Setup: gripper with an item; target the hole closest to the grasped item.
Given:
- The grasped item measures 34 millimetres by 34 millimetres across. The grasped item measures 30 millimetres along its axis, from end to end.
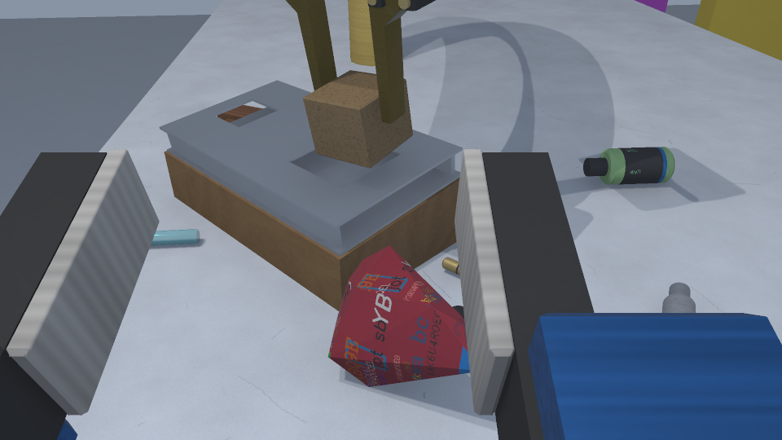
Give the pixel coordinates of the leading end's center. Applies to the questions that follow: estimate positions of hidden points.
(365, 145)

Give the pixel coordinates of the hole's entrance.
(344, 156)

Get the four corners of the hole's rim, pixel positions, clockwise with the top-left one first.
(288, 160), (347, 130), (401, 152), (341, 186)

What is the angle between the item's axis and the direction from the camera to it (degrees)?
63

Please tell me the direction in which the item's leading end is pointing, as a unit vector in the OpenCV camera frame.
[0.13, 0.81, 0.58]

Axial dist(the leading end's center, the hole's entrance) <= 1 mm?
no

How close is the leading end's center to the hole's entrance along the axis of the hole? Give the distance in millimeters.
12.8 mm

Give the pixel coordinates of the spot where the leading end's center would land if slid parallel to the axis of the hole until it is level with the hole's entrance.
(367, 168)

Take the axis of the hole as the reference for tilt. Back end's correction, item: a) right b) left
a

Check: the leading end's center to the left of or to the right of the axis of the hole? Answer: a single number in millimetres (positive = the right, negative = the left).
10.8

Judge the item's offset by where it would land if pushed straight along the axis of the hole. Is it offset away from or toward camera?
Toward

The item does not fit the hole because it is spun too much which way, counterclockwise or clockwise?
counterclockwise

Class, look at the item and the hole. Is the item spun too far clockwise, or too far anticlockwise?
anticlockwise

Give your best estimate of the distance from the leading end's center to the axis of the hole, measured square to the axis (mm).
18.3

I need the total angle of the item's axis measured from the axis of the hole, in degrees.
4
